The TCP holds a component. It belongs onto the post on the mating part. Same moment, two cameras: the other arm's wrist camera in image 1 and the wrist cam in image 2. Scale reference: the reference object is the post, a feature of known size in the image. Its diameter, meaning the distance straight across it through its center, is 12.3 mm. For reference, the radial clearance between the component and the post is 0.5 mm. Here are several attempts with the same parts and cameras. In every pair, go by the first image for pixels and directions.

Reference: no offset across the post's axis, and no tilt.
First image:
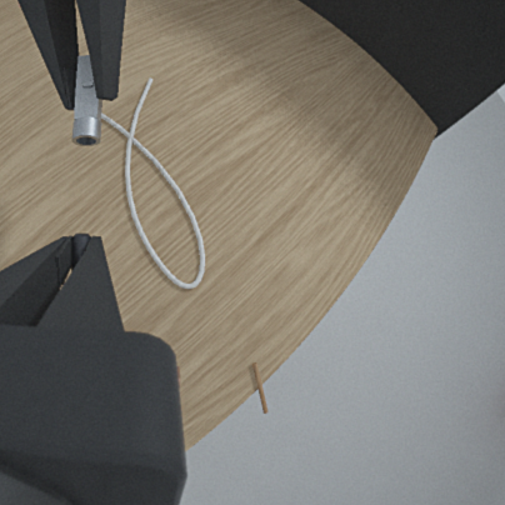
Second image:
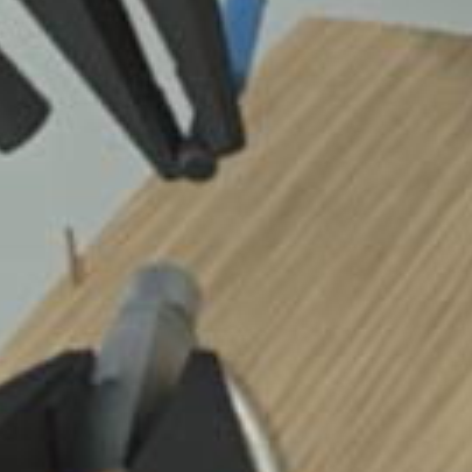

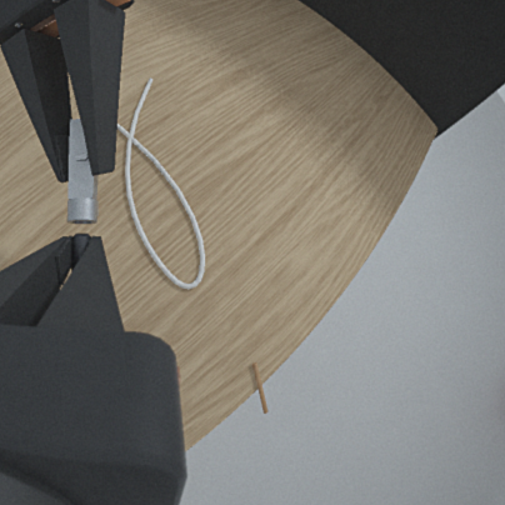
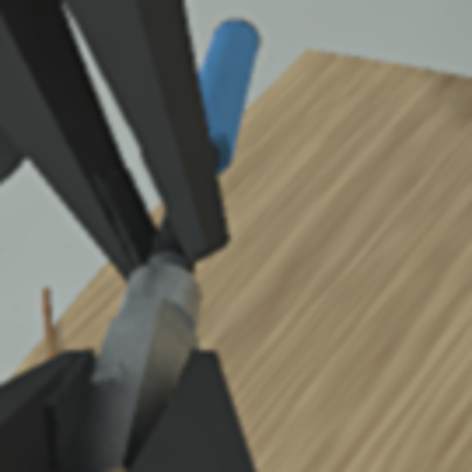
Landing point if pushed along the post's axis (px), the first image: (82, 233)

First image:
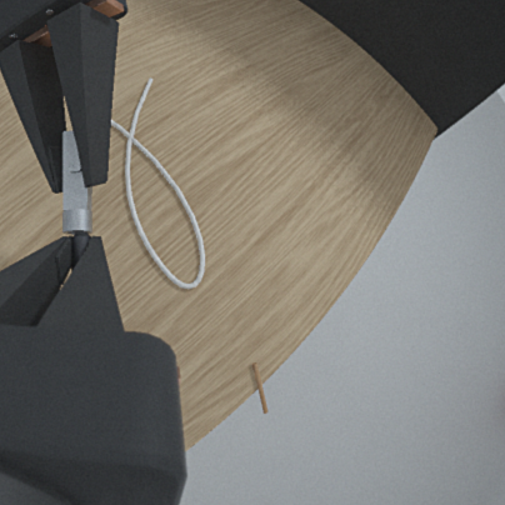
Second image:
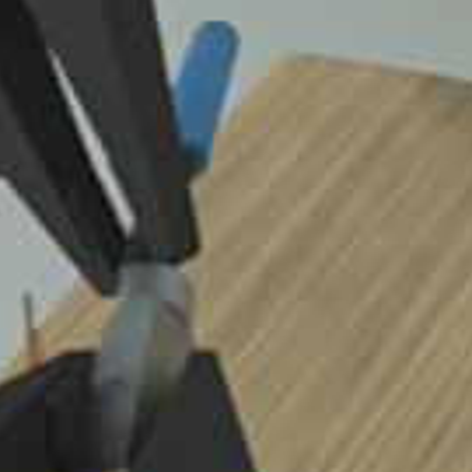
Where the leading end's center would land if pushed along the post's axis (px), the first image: (77, 234)

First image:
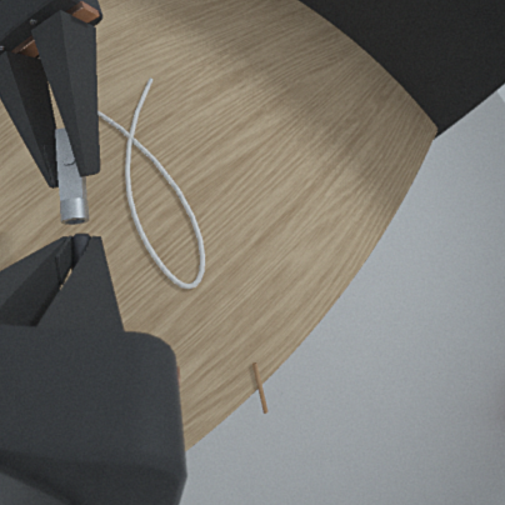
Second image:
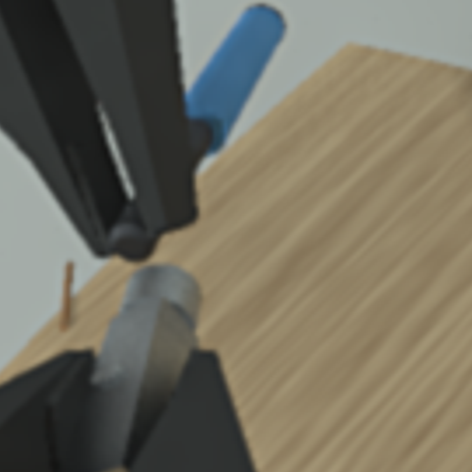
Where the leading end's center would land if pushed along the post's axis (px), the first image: (74, 235)

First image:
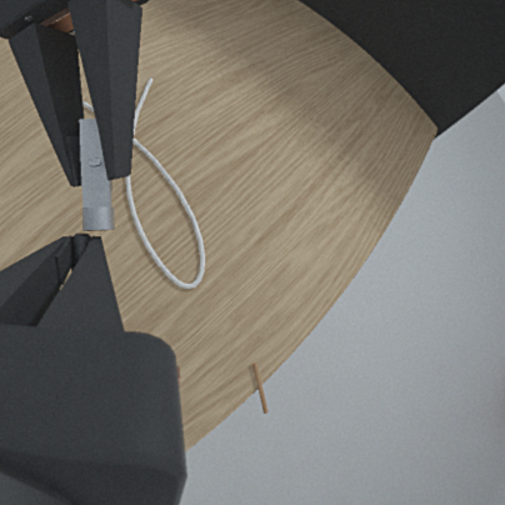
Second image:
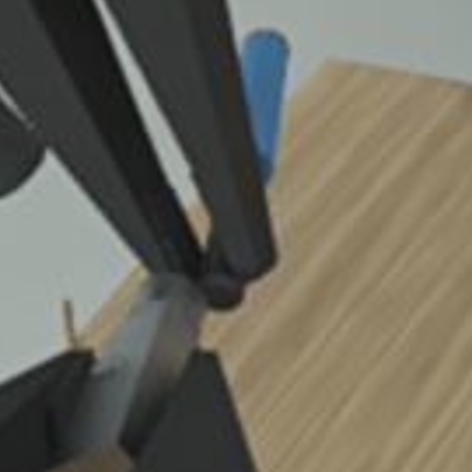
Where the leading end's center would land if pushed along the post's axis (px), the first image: (98, 232)

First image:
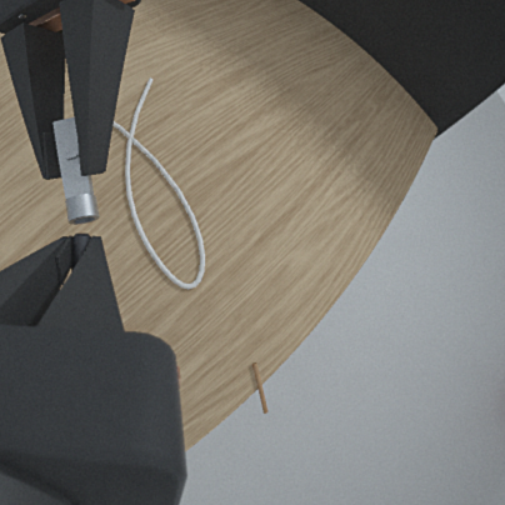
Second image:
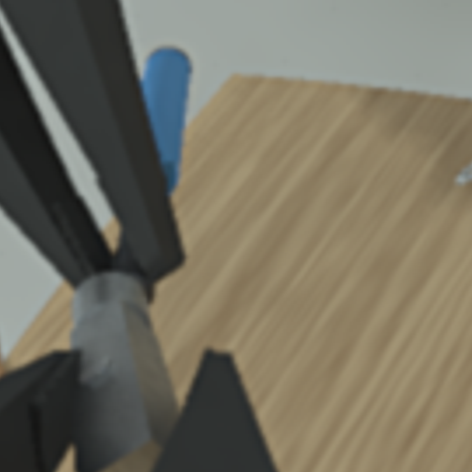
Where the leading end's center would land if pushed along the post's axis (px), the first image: (83, 232)
